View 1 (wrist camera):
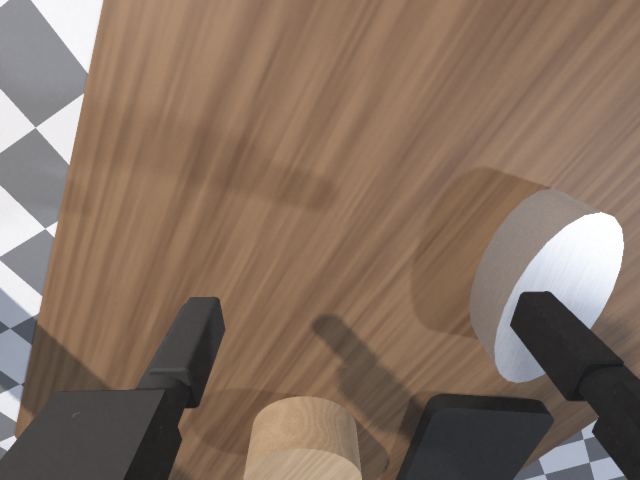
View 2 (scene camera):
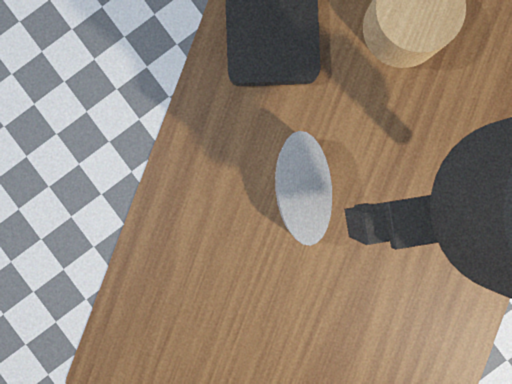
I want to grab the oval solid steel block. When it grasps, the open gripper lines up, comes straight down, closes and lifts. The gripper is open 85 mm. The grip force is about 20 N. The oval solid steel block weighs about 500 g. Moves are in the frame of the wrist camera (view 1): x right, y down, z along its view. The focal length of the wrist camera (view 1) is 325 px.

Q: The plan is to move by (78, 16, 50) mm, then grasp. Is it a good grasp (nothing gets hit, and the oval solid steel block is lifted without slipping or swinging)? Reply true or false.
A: true

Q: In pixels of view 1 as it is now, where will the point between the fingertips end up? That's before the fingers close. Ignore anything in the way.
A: (526, 323)

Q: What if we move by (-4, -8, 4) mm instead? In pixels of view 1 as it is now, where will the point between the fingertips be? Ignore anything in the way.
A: (352, 283)
